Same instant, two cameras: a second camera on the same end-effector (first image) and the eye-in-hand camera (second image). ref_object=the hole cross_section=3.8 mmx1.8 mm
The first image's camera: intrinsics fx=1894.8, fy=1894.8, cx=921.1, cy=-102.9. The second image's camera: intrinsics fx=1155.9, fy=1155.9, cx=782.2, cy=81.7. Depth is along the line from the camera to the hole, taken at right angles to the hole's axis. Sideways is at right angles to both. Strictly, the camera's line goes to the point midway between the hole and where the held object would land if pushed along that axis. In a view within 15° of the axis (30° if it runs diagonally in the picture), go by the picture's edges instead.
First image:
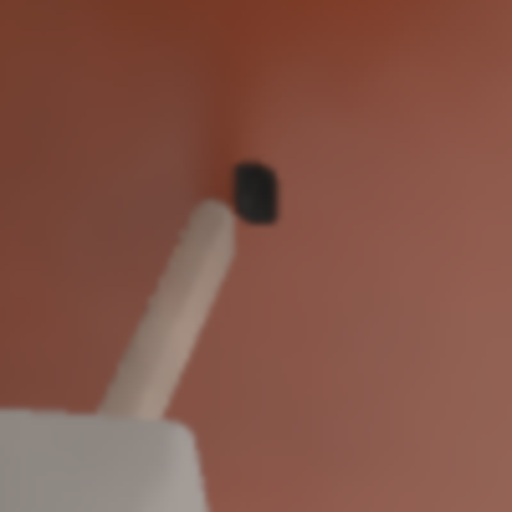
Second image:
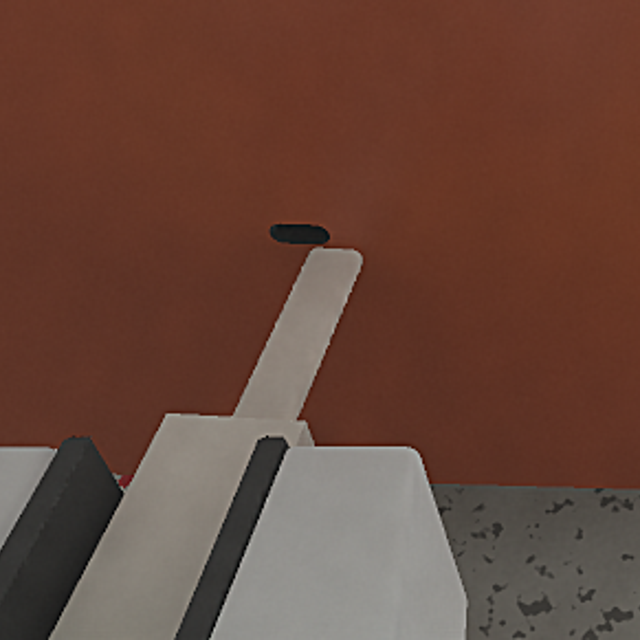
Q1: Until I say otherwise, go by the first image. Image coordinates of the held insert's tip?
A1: (215, 229)
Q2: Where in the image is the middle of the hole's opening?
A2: (256, 194)
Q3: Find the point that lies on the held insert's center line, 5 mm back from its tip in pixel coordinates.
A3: (172, 322)
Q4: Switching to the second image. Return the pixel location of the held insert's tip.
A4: (336, 255)
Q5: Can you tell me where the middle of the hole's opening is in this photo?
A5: (299, 234)
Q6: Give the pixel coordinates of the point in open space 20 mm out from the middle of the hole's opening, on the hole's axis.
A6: (169, 513)
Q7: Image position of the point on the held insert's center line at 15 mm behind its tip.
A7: (246, 458)
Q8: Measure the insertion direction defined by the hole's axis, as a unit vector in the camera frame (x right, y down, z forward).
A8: [0.00, -0.61, 0.79]
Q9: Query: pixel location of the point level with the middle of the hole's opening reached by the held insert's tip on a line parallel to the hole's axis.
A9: (337, 253)
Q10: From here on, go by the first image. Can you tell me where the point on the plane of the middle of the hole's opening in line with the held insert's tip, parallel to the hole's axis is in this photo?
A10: (216, 225)
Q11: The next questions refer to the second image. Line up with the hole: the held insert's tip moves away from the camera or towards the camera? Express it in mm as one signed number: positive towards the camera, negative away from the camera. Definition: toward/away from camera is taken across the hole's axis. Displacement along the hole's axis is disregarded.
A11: 0.5
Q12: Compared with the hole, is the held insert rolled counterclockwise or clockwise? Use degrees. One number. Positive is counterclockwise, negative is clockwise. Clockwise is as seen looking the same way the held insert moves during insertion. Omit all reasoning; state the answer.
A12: 0.2
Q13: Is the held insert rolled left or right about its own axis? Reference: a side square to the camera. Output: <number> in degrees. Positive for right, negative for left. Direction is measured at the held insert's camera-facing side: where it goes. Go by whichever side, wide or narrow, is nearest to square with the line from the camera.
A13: -25.9
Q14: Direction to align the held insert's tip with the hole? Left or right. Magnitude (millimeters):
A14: 2.7 mm left
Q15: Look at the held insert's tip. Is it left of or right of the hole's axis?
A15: right
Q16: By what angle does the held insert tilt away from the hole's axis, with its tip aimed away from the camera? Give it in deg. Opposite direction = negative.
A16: -2.8
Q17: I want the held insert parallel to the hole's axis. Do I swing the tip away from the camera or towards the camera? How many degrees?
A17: 2.8° away
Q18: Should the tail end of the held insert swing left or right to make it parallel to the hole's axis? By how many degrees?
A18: 0.9° right
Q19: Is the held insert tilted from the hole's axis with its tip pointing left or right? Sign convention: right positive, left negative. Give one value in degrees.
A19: 0.9
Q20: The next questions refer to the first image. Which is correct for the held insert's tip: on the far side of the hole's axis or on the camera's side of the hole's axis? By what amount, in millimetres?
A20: 2.5 mm to the far side
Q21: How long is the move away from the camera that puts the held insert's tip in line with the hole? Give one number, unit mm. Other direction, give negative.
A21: -2.5
